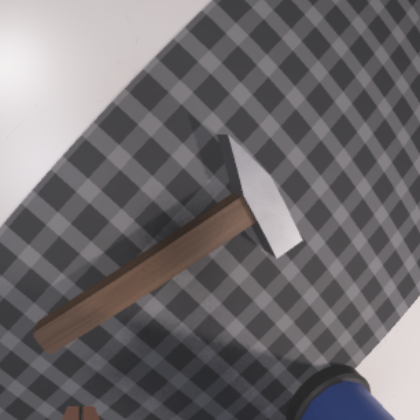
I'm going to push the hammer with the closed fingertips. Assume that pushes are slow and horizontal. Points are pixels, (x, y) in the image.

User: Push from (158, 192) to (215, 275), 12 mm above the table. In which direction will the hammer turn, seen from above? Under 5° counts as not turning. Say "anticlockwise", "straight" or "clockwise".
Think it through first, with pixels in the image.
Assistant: In the image, it goes mostly down.
The center of mass is at (248, 210).
The push's line passes left of the center of mass.
Pushing down, left of the center of mass, turns it counterclockwise.
Answer: anticlockwise
